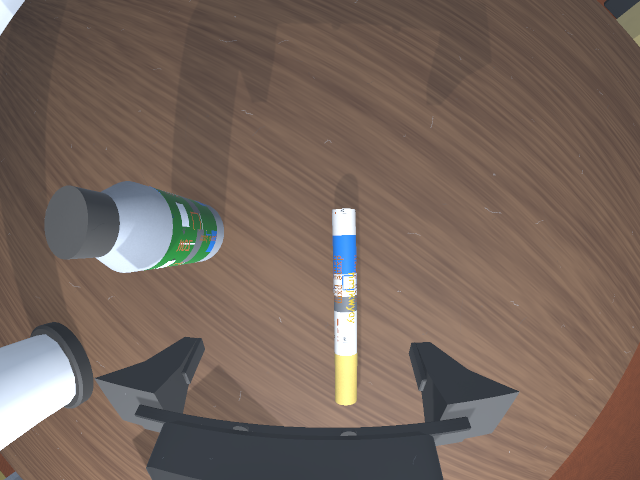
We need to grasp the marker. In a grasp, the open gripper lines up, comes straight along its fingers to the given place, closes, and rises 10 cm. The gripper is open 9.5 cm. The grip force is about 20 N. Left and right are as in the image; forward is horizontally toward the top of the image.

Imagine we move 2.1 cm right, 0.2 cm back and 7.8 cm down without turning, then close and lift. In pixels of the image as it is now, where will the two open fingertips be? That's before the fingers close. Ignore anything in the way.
(275, 313) and (410, 312)

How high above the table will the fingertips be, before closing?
0.8 cm

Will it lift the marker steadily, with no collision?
Yes

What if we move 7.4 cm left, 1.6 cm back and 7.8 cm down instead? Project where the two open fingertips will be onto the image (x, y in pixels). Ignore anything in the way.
(157, 323) and (275, 332)

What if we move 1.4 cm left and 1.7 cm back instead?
(181, 373) and (377, 383)

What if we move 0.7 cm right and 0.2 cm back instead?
(216, 348) and (422, 351)

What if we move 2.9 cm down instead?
(223, 327) and (396, 330)

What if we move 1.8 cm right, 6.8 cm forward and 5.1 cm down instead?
(262, 207) and (418, 208)

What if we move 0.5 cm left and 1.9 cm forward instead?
(191, 304) and (401, 308)

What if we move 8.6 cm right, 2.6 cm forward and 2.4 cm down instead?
(382, 285) and (533, 279)
